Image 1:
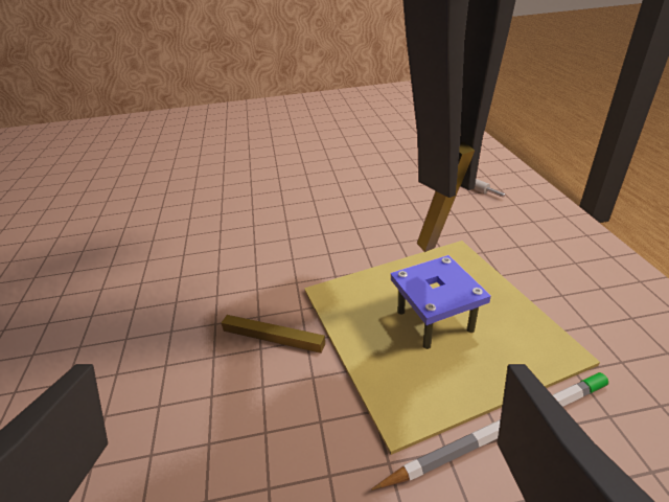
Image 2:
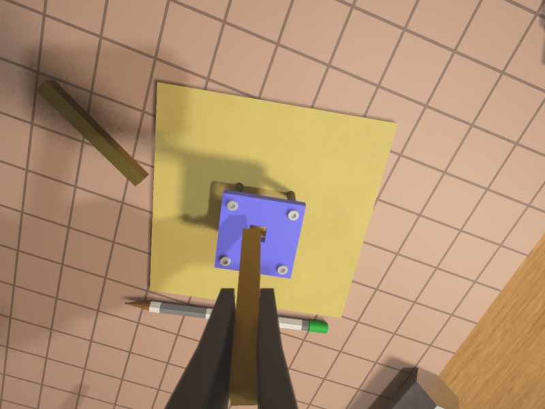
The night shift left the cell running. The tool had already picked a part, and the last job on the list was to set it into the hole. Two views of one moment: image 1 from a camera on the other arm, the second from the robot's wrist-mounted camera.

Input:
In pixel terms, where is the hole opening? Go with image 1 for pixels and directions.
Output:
[435, 282]
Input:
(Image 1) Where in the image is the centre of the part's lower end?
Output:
[425, 245]
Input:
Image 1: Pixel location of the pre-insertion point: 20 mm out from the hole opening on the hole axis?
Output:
[437, 255]
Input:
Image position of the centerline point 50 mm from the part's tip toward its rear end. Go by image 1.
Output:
[451, 178]
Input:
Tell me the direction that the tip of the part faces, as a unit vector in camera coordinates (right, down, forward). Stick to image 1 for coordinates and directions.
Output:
[-0.10, 0.66, 0.74]
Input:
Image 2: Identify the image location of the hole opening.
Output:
[257, 233]
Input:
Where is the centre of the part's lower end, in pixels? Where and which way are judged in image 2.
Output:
[251, 235]
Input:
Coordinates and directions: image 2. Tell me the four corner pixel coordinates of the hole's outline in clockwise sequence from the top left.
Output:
[249, 224], [267, 227], [264, 242], [247, 240]
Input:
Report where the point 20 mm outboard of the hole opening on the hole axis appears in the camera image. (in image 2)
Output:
[254, 252]
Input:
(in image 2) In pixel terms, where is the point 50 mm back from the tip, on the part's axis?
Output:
[246, 338]
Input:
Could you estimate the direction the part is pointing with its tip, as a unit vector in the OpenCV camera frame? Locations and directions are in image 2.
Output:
[-0.02, -0.58, 0.81]
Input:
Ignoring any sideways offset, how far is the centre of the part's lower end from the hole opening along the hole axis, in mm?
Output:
21.5 mm
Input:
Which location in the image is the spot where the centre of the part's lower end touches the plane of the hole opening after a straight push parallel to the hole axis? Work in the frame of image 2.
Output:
[255, 216]
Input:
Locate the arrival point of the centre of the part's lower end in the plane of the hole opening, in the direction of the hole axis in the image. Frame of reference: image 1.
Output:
[423, 274]
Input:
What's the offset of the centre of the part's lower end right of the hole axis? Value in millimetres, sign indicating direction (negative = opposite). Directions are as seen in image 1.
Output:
-7.3
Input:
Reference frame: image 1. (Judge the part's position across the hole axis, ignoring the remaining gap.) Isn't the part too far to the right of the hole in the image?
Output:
No
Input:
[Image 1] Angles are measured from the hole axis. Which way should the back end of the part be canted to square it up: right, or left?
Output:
It should be canted left.
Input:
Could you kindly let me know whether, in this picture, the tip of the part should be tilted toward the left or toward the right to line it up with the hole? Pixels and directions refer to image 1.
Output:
The tip should be tilted toward the right.
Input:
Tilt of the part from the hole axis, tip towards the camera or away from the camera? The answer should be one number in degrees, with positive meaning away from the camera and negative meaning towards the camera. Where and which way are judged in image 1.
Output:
10
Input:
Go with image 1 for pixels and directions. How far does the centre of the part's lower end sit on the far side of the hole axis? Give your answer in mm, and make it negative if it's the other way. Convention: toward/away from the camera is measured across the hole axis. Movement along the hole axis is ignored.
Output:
6.3
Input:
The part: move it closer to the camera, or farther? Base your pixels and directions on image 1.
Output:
Closer
